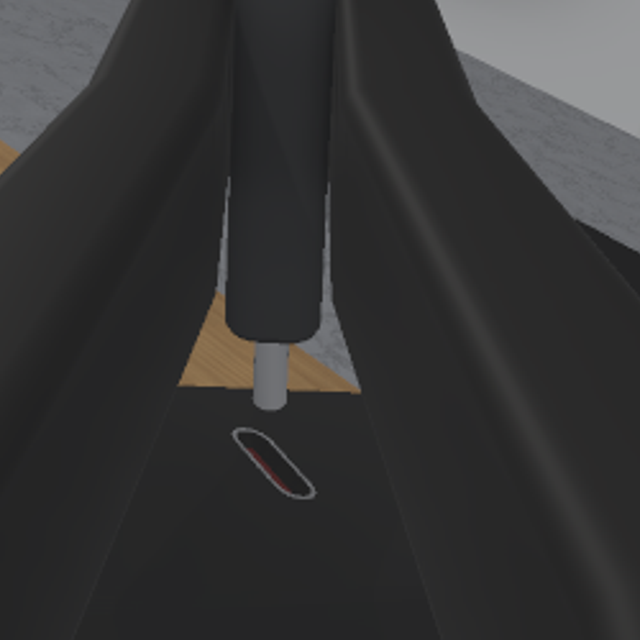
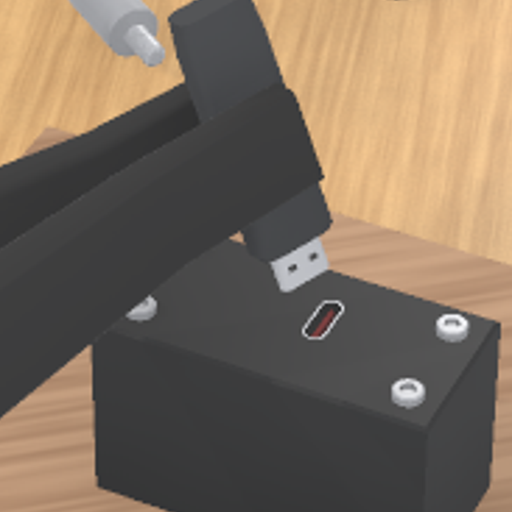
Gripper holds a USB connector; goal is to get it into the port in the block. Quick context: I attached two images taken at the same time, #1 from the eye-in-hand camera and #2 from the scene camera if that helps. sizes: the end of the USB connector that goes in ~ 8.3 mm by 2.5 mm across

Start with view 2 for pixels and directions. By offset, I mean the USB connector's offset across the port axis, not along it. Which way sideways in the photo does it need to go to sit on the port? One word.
right
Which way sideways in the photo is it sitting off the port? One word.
left
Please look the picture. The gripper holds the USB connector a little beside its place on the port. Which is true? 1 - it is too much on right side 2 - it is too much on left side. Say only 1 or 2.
2
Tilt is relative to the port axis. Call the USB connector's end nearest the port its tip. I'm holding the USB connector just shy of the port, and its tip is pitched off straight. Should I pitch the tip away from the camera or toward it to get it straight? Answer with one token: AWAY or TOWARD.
AWAY
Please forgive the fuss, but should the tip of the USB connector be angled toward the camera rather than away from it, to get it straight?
No
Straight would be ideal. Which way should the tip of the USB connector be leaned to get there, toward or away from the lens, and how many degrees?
Away from the lens, 9°
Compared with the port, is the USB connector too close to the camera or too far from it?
Too far
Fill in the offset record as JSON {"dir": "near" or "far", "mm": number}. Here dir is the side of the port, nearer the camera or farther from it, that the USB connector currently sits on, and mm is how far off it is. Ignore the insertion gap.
{"dir": "far", "mm": 1.3}
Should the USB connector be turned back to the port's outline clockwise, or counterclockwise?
counterclockwise
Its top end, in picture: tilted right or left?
left
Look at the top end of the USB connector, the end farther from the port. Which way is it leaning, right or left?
Left
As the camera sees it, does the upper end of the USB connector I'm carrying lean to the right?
No
